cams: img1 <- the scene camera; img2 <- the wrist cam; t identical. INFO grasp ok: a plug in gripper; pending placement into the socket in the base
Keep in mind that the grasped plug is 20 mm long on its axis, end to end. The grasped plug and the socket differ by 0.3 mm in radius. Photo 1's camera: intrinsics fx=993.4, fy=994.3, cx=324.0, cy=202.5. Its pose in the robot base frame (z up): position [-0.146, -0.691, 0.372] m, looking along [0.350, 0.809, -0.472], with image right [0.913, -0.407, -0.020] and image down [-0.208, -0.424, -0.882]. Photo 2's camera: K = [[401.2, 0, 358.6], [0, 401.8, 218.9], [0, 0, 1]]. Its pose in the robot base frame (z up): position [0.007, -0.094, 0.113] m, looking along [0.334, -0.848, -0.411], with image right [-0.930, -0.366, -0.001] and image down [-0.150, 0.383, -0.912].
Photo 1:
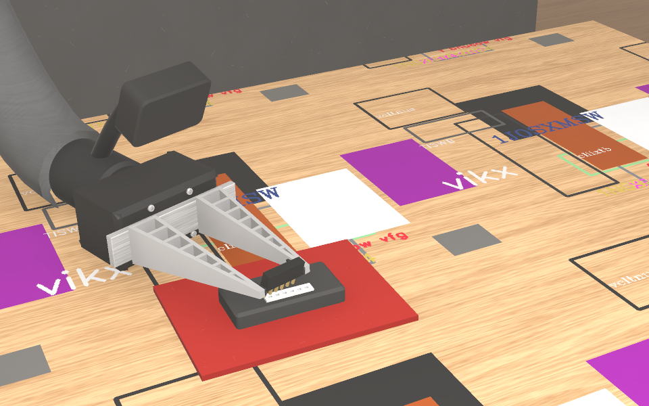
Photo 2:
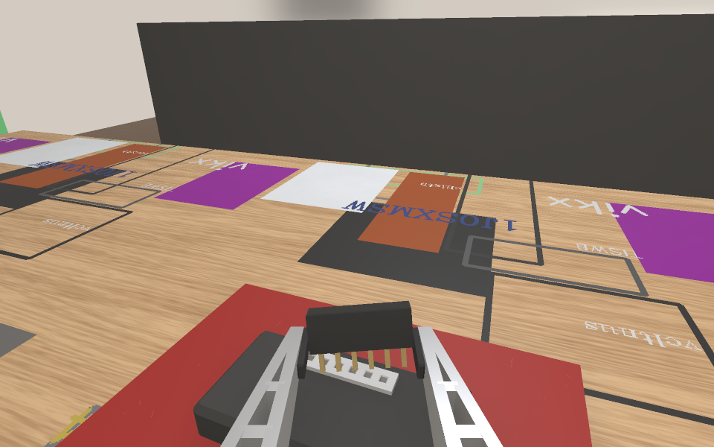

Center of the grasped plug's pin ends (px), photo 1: [278, 289]
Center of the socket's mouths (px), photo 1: [288, 291]
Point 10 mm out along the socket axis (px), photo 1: [287, 278]
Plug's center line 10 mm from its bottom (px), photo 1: [281, 278]
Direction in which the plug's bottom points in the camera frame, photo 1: [-0.22, 0.79, 0.56]
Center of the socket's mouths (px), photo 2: [345, 367]
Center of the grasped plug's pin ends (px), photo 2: [363, 368]
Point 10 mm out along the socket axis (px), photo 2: [345, 343]
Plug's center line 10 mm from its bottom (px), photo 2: [360, 338]
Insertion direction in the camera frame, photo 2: [0.00, 0.91, 0.41]
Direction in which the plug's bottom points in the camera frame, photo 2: [0.08, 0.98, 0.16]
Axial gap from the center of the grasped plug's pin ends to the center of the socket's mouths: 0.0027 m
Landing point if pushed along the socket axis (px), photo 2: [363, 374]
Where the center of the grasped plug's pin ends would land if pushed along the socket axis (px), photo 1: [278, 293]
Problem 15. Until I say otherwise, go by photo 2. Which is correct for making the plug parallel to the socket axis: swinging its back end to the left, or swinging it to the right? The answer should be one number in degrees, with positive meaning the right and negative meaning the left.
4.4
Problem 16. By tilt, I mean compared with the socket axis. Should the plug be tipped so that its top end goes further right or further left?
right
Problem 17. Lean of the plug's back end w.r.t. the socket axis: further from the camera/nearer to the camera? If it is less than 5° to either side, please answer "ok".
Further
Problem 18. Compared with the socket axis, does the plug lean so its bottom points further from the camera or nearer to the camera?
Nearer
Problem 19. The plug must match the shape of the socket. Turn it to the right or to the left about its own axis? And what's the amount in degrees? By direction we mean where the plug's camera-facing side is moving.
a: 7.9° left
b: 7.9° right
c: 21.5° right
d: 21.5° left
d
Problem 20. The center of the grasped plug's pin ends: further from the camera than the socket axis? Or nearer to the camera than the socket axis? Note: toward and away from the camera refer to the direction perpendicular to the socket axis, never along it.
Nearer
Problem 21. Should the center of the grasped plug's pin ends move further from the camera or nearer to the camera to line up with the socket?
Further
